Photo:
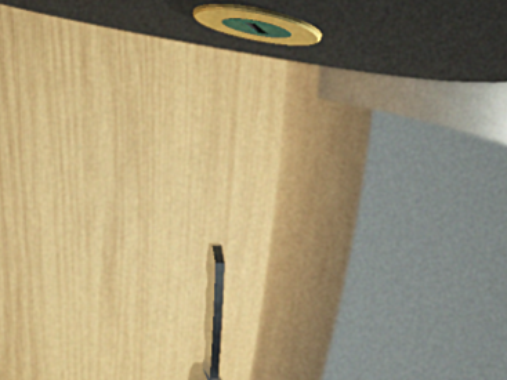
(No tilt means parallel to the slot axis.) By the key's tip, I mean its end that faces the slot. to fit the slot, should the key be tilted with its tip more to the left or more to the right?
right

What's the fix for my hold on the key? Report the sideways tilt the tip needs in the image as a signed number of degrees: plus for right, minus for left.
10°
